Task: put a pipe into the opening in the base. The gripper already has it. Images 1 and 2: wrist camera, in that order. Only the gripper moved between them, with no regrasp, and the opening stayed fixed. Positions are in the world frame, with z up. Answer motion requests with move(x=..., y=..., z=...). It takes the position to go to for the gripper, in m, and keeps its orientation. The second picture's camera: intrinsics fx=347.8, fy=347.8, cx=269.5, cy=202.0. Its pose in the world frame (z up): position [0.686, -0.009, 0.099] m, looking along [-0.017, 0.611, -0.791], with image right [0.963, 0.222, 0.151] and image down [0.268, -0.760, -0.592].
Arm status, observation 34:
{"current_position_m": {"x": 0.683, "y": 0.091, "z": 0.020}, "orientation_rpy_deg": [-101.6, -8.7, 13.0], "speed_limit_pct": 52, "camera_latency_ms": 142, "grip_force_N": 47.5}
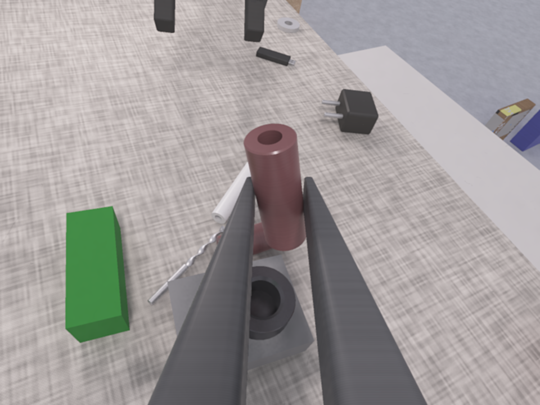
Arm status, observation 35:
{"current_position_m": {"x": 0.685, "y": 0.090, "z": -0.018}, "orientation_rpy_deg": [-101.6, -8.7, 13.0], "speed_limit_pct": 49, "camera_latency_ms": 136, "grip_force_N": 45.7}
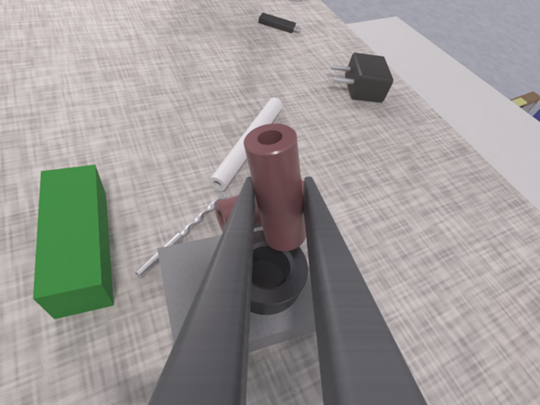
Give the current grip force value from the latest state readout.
45.7 N
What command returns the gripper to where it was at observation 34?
move(x=0.683, y=0.091, z=0.020)
